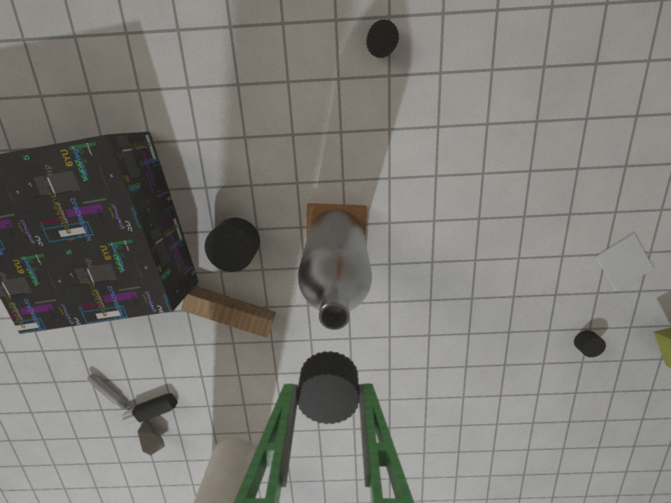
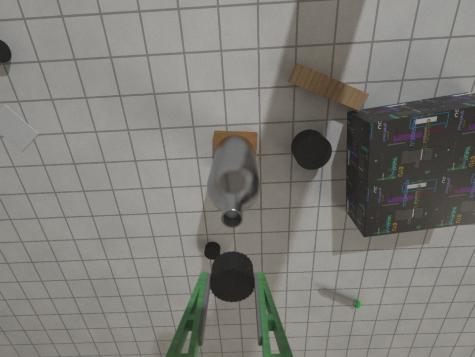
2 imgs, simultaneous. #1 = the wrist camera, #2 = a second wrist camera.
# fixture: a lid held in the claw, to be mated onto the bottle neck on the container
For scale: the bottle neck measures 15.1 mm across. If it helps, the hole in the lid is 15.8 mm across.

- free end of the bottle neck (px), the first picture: [334, 316]
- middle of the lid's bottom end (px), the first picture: [329, 375]
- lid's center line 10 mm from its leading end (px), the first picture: [328, 394]
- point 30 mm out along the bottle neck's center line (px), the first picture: [333, 354]
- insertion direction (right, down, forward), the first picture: [0.01, -0.34, 0.94]
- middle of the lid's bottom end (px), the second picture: [232, 267]
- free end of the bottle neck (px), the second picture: [232, 219]
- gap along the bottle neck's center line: 43.5 mm
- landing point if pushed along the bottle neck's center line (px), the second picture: [234, 220]
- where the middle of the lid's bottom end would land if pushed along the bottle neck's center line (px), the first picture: [331, 315]
